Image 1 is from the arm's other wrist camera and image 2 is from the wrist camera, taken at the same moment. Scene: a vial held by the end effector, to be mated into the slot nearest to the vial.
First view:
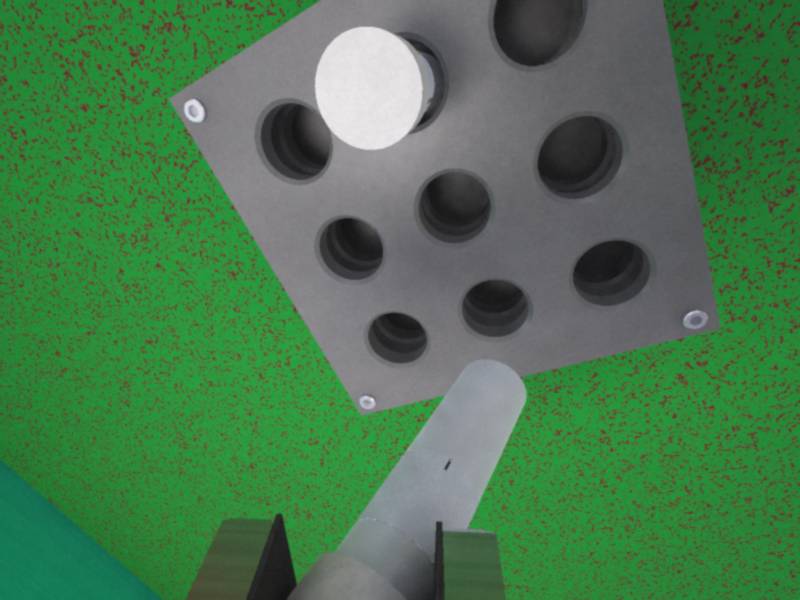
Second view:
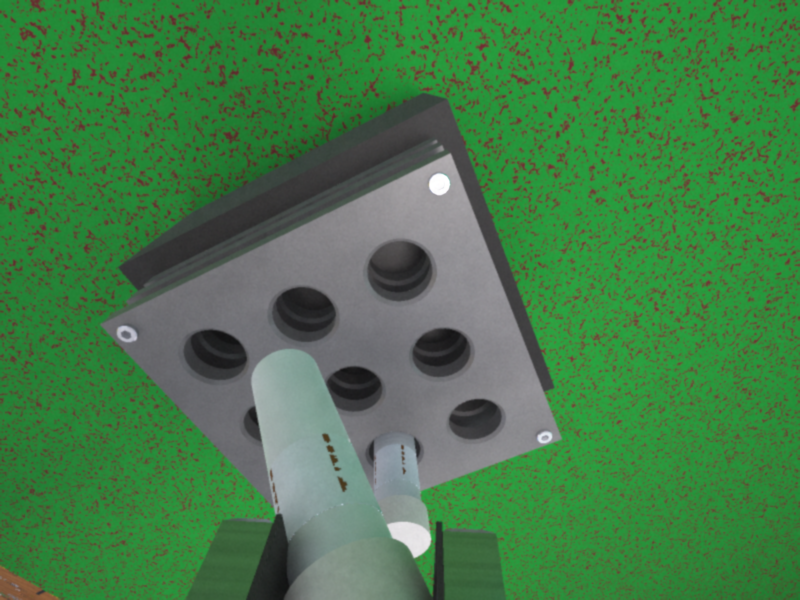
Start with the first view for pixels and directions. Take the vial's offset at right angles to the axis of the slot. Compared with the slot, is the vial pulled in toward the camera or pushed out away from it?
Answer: Pushed out
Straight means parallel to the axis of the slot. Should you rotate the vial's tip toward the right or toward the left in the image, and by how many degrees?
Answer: Toward the left, 20°
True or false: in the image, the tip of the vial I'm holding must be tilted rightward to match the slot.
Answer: False
